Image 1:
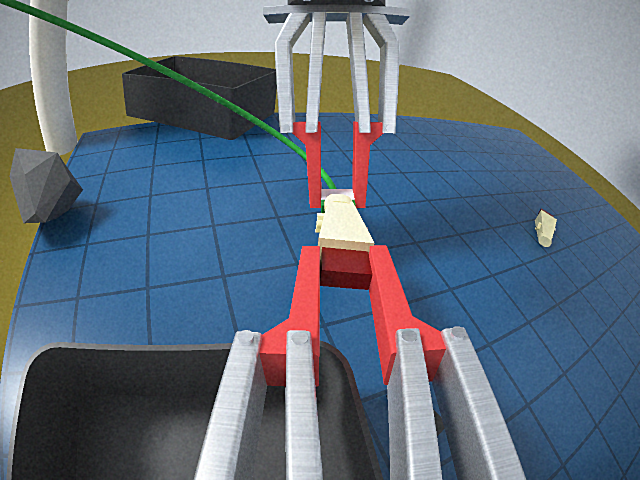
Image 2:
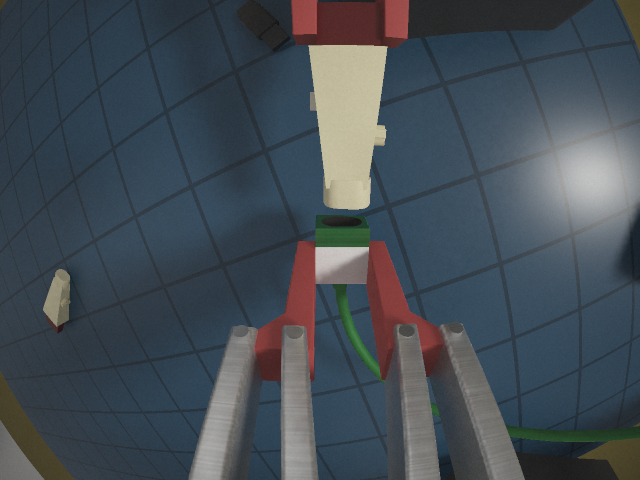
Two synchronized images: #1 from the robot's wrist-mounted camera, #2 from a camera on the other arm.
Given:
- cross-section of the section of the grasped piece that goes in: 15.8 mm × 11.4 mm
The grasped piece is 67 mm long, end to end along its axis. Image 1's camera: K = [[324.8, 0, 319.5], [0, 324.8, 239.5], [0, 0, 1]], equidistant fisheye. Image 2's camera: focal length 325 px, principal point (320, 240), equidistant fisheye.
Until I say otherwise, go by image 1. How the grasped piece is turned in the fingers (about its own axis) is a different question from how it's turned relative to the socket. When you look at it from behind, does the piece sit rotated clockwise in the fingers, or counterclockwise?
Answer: clockwise

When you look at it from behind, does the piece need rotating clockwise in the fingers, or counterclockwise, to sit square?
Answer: counterclockwise

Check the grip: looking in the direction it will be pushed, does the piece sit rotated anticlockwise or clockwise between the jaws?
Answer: It sits rotated clockwise between the jaws.

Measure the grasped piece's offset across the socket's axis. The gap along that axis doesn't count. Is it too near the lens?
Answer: Yes

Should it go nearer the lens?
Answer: No

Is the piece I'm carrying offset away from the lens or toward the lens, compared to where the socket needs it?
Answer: It's offset toward the lens.

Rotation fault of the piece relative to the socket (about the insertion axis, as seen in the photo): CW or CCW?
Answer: CW

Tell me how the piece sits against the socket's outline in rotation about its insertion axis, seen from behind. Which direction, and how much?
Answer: Clockwise, 6.9 degrees

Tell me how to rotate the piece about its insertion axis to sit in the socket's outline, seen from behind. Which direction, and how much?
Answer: Counterclockwise, 6.9 degrees
